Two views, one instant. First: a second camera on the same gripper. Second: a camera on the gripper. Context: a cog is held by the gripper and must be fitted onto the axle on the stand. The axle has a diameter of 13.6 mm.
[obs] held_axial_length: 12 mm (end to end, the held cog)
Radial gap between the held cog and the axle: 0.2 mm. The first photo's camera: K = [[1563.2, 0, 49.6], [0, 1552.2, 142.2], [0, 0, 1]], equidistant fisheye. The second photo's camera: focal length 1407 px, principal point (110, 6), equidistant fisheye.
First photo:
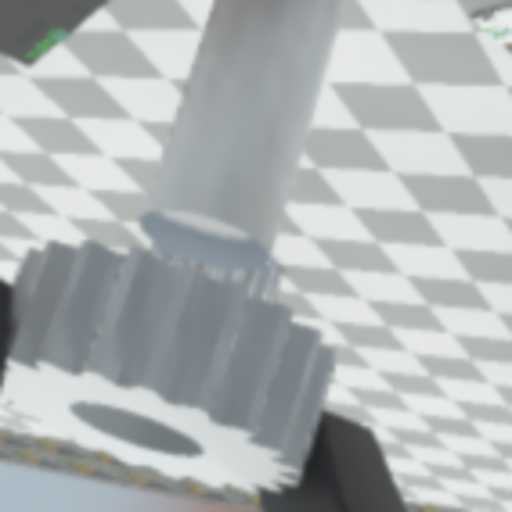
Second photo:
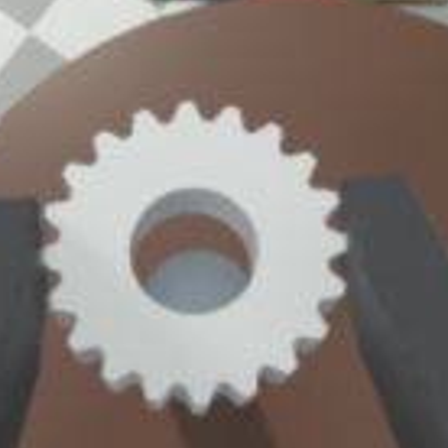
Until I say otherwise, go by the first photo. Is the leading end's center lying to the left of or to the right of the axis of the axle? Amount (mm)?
0.2 mm left

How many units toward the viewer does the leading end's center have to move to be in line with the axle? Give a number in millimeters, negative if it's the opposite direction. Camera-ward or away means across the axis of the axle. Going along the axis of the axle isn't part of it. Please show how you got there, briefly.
Leading end at (177, 315), axle at (204, 241)
Gap along the axis ≈ 7.2 mm
Pushed straight on, it lands at (198, 250)
Its miss has a component of 10.5 px away from the viewer
Scale that way ≈ 3.36 px/mm
Offset = 10.5 / 3.36 = 3.1 mm
=> 3.1

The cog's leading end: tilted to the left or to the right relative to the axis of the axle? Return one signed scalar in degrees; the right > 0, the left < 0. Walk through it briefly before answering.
Leading end at (177, 315)
10 mm back along its center line: (144, 407)
If it were straight, that would be at (146, 408)
The difference has a component of 1.8 px to the left
At about 10.29 px/mm, that's 1.8 / 10.29 = 0.2 mm
Its rear end leans asin(0.2 / 10) = 1° that way, so its leading end points to the right
=> 1
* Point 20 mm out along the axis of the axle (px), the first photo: (141, 429)
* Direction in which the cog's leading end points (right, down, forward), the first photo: [0.34, -0.86, 0.37]
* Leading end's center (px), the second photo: (191, 271)
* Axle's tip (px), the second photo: (198, 306)
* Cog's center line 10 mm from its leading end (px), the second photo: (193, 254)
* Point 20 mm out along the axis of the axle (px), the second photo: (200, 278)
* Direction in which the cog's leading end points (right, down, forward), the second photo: [0.04, 0.36, 0.93]
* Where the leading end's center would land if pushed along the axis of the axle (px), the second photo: (191, 281)
